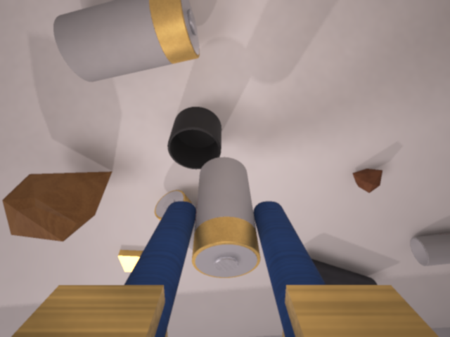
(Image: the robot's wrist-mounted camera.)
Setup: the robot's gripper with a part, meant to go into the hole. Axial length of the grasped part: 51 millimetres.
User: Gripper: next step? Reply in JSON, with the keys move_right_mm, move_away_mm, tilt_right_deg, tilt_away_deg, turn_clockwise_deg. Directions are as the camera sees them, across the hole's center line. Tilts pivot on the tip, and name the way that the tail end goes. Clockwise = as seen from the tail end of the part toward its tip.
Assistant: {"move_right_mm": -16.7, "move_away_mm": -9.1, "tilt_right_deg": -1, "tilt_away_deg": 4, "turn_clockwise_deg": 0}

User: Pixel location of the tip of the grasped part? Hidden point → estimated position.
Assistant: [223, 175]

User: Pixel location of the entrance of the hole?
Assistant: [194, 150]

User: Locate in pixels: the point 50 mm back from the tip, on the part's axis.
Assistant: [226, 262]

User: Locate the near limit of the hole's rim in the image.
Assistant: [194, 129]

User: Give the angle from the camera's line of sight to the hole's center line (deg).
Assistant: 39°

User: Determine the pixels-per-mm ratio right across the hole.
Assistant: 1.9

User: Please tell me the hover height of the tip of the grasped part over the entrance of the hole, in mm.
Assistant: 8.7 mm

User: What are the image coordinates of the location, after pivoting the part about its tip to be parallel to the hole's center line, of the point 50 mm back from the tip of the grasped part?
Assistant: [222, 266]

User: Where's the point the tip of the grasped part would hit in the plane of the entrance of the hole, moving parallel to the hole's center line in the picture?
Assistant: [223, 165]

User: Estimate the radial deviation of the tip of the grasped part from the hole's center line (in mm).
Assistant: 19.0 mm
